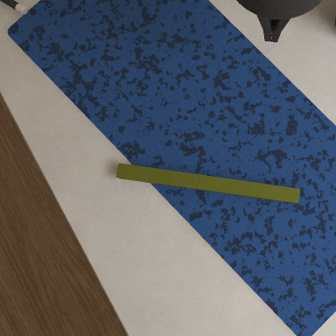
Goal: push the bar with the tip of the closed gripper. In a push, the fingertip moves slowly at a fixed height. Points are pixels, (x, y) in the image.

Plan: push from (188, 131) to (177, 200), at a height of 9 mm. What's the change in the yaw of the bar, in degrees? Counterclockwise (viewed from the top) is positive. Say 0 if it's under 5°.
23

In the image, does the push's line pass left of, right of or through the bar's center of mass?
Left of it

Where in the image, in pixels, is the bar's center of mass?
(208, 183)

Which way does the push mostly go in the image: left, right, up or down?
down
